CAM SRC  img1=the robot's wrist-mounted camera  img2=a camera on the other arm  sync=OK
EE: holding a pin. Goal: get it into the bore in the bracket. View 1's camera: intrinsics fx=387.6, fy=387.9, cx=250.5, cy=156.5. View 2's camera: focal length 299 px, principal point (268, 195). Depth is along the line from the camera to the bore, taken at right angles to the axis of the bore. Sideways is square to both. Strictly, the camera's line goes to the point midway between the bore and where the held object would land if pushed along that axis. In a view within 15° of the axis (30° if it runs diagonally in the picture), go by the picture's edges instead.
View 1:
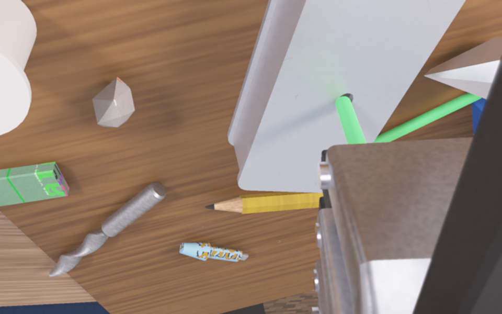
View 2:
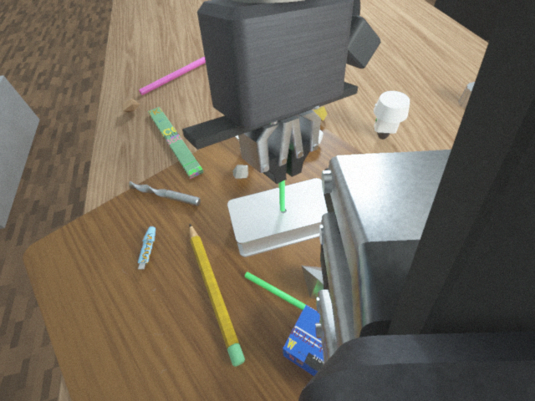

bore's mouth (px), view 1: (345, 100)
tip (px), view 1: (342, 103)
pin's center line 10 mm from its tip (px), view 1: (348, 120)
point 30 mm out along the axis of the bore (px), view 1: (385, 168)
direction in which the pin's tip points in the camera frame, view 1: [0.01, -0.62, 0.78]
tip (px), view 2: (282, 209)
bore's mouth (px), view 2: (283, 210)
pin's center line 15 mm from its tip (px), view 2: (282, 196)
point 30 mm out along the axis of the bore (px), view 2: (283, 189)
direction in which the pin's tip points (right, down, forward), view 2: [0.04, 0.77, 0.63]
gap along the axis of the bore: 0.7 mm
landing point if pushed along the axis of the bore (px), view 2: (282, 210)
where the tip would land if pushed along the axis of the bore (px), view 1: (342, 101)
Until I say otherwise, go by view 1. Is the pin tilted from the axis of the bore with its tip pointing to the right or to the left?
right
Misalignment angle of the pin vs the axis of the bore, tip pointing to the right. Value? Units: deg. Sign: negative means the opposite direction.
6
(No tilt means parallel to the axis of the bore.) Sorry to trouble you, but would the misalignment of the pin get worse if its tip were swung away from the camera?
Yes
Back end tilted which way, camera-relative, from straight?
Toward the camera.
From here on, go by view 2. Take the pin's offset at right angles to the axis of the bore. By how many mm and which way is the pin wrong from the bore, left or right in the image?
1.0 mm left
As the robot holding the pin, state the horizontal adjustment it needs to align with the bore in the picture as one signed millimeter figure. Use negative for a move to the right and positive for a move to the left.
-1.0 mm
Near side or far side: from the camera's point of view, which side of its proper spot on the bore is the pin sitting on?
Far side
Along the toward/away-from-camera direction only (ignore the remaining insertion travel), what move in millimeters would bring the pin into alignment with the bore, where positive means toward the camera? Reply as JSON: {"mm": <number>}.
{"mm": 0.7}
